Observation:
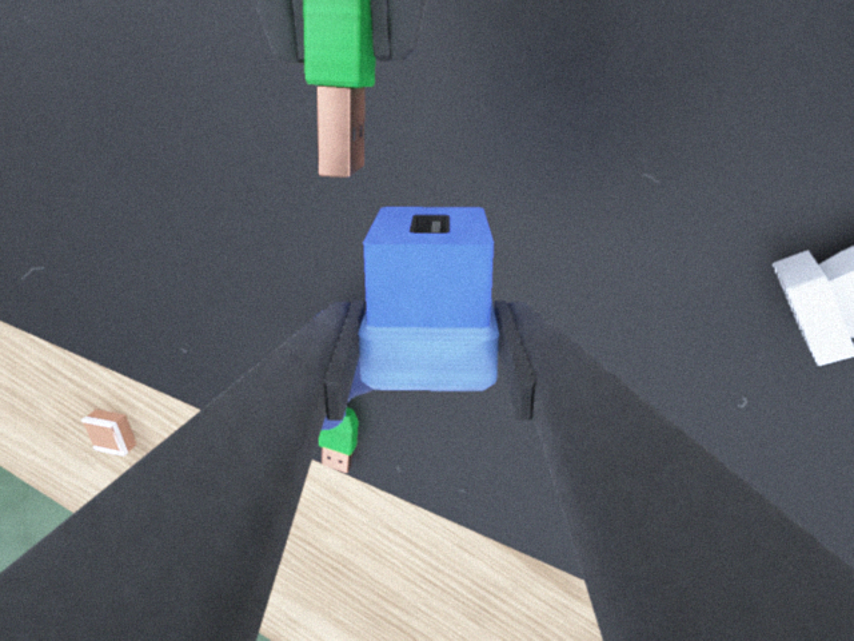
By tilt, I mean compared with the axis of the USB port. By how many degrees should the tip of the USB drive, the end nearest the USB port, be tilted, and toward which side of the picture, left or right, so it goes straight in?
3° to the right
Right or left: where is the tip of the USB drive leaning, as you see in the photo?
left
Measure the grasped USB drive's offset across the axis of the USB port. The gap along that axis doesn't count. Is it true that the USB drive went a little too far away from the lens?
No
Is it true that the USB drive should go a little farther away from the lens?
Yes
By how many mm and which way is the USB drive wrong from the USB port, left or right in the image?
13.6 mm left
